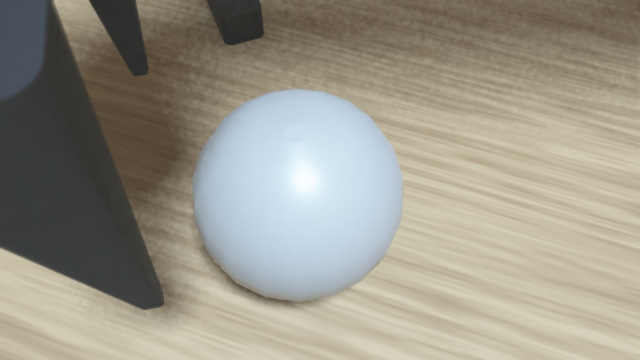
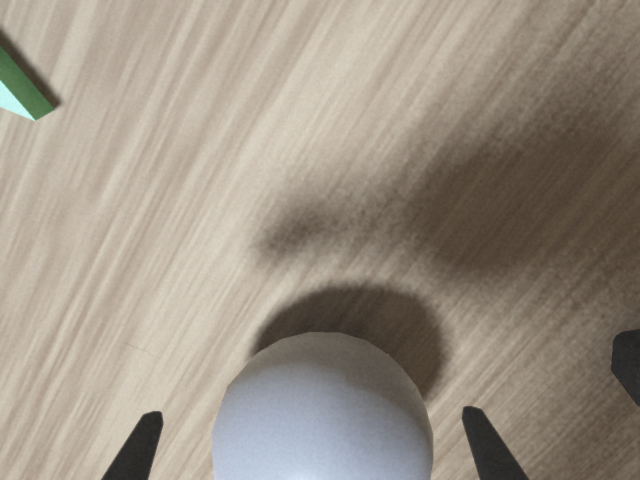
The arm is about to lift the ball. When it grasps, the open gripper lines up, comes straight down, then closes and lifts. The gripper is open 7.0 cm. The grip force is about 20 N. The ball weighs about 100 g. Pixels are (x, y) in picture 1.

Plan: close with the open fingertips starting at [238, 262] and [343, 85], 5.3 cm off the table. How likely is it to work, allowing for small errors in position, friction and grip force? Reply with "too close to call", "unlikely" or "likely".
too close to call
